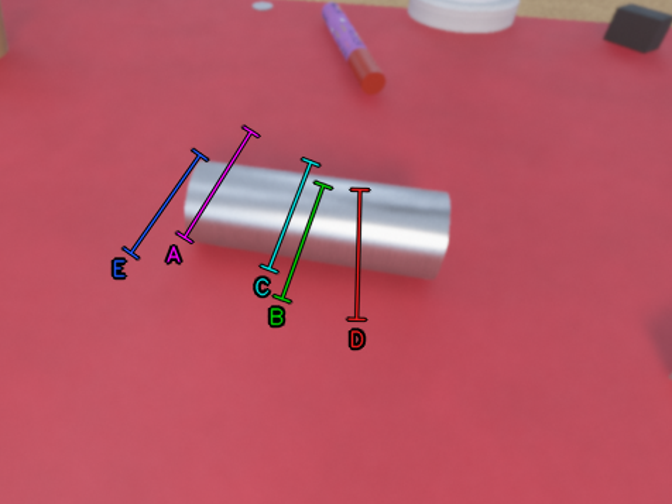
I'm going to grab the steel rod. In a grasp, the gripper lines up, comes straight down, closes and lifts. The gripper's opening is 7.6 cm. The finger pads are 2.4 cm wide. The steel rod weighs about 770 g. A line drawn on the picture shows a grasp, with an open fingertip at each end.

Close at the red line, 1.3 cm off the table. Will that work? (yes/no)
yes
